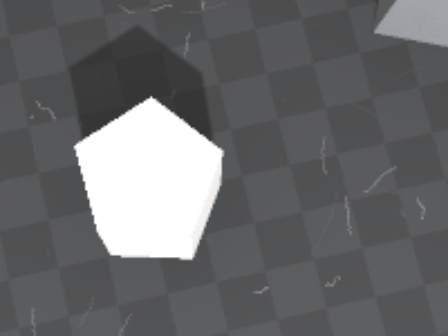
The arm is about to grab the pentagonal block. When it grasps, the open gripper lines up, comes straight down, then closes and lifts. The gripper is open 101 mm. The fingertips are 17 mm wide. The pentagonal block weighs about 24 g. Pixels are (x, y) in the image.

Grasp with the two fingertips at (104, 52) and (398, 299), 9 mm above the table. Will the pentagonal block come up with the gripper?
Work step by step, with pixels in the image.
Way in: clear.
The fingers overlap it by 23 mm from their tips.
They only catch its edge, so the first finger pushes it aside.
Answer: No.
